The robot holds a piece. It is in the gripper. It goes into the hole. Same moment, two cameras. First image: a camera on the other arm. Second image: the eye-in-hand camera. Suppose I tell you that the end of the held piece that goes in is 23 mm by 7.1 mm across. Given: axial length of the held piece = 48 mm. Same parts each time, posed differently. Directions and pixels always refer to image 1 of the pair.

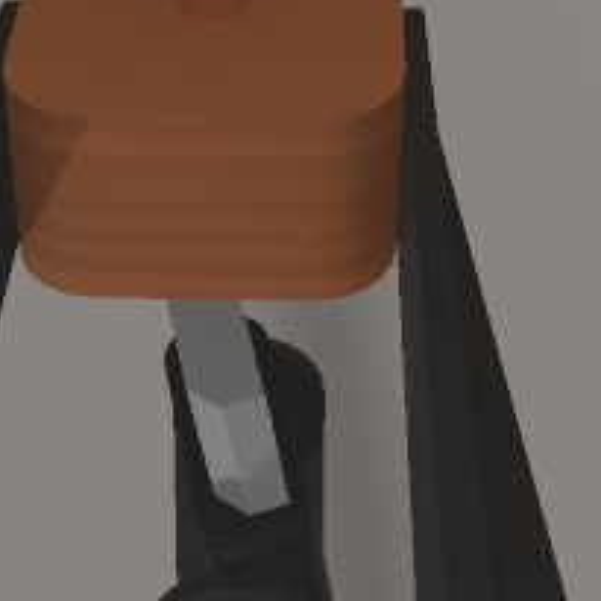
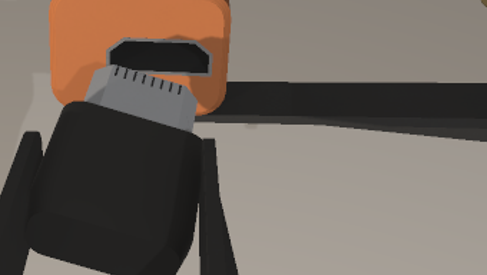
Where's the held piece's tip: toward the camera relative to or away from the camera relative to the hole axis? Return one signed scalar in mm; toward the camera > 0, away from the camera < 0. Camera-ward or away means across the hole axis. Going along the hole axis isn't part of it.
-2

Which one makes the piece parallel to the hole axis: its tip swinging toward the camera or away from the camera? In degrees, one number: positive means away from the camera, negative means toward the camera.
6

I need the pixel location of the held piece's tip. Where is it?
[207, 315]

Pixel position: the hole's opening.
[216, 186]

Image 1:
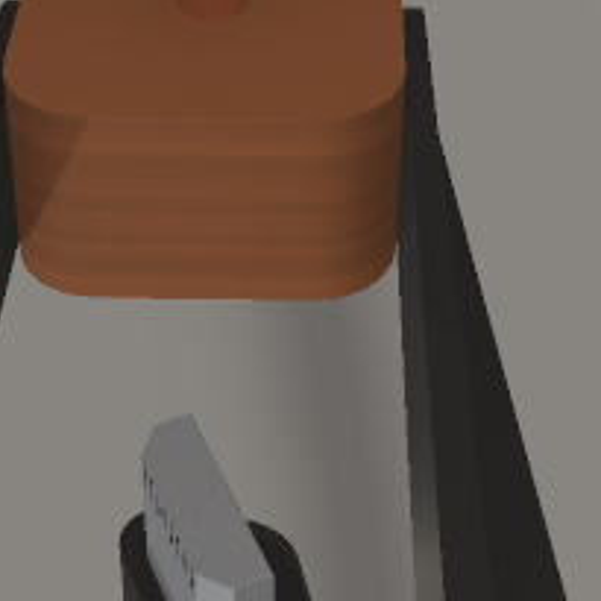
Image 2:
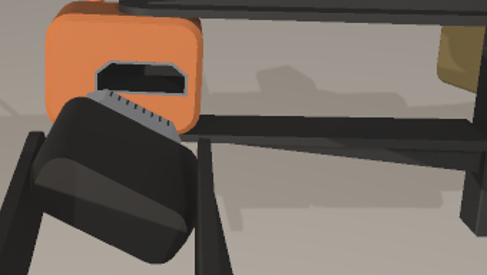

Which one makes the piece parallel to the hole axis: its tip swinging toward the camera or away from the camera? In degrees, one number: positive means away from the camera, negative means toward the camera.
1

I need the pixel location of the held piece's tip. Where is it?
[198, 500]

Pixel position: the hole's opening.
[216, 186]
